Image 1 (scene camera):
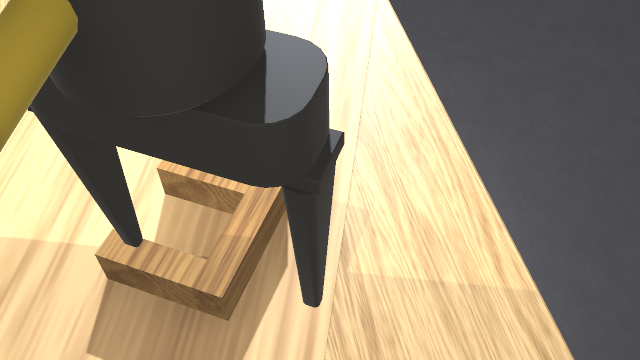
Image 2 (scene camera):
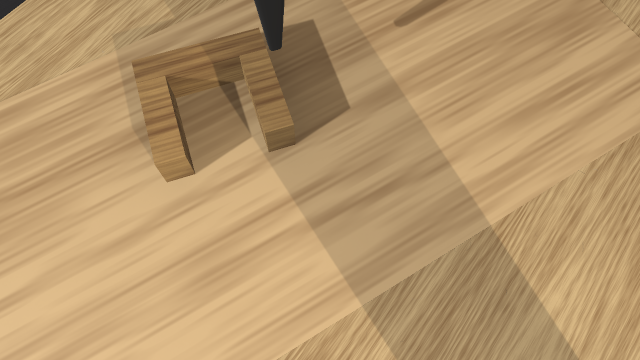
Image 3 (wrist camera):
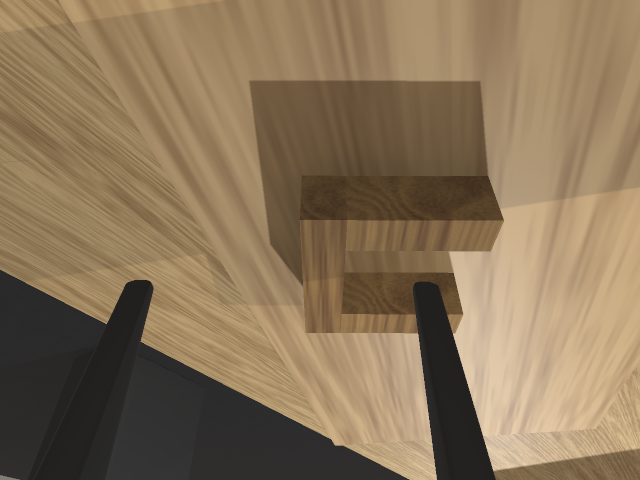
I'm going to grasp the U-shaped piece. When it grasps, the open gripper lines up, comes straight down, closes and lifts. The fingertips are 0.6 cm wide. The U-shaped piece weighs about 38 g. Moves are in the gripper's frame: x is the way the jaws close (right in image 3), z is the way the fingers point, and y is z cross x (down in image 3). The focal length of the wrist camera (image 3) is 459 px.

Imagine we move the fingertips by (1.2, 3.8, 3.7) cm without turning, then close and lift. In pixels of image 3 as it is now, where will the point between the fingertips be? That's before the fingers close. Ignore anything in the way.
(323, 266)

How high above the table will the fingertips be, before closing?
1.3 cm

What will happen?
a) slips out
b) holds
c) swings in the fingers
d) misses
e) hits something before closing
b

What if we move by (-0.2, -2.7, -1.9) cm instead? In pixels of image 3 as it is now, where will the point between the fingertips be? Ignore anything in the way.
(261, 287)
